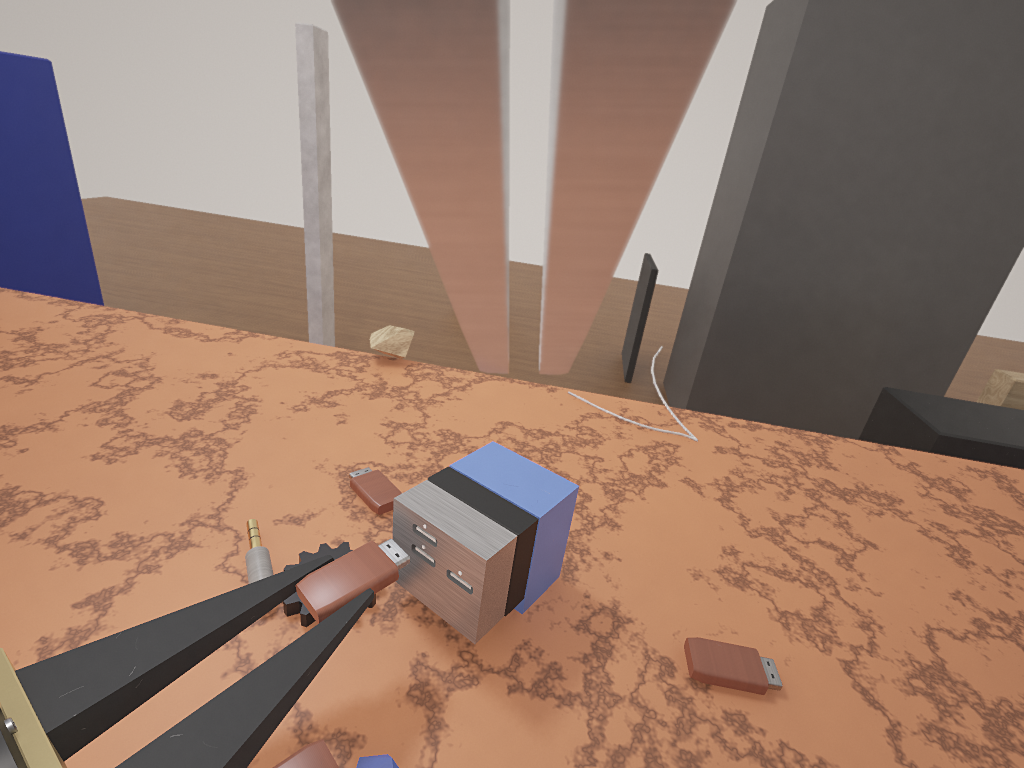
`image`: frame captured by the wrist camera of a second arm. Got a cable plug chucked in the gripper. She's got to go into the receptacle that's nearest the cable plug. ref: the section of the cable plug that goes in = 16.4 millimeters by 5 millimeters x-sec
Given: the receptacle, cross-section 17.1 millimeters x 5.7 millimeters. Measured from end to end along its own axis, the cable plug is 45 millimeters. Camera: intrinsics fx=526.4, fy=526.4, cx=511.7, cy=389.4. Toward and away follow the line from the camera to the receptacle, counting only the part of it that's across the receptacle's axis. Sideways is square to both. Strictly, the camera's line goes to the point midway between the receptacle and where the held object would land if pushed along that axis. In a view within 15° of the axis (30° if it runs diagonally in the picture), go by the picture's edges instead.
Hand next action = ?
Swing the cable plug's back end 4° down in the image and 8° towards the camera, pivoting on its leading end. Shift the cable plug 0.8 mm towards the camera. Then guide it straight in.
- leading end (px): (400, 550)
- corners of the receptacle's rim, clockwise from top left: (412, 522), (437, 539), (436, 548), (412, 531)
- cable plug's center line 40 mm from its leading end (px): (319, 597)
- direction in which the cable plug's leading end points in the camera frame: [0.71, -0.29, 0.64]
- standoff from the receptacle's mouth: 14.9 mm
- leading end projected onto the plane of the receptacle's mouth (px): (423, 535)
